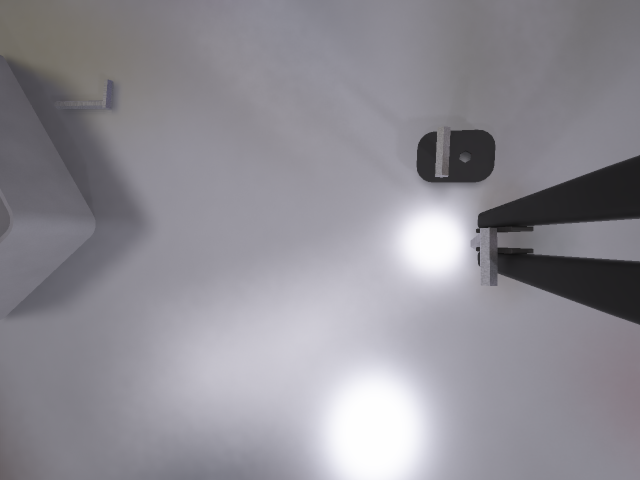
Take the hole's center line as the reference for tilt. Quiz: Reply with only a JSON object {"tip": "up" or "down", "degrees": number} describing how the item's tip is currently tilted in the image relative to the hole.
{"tip": "down", "degrees": 3}
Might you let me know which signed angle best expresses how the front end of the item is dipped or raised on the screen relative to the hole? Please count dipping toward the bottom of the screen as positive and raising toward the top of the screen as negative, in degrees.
+3°
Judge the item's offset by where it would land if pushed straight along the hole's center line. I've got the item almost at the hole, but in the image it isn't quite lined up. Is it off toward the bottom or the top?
bottom
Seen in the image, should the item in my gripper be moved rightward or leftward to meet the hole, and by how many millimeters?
Leftward, 3 mm
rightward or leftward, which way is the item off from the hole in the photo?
rightward
